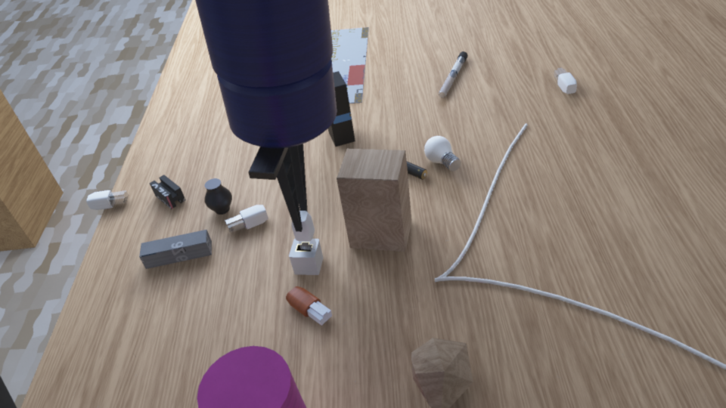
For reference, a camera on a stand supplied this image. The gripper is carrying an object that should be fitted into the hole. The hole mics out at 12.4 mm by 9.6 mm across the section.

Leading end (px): [308, 246]
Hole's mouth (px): [304, 247]
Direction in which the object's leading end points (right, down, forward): [0.11, 0.69, 0.71]
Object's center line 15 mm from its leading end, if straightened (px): [305, 233]
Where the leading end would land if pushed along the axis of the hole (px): [309, 248]
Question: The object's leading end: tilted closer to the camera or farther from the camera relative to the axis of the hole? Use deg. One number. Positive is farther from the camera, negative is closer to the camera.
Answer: 3
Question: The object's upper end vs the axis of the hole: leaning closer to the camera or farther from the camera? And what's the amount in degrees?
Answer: 3° closer
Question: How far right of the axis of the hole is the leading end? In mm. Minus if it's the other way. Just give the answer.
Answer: 3.8
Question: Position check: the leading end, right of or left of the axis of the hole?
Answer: Right
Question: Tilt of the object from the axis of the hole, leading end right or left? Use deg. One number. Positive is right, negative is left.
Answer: 1
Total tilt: 3°
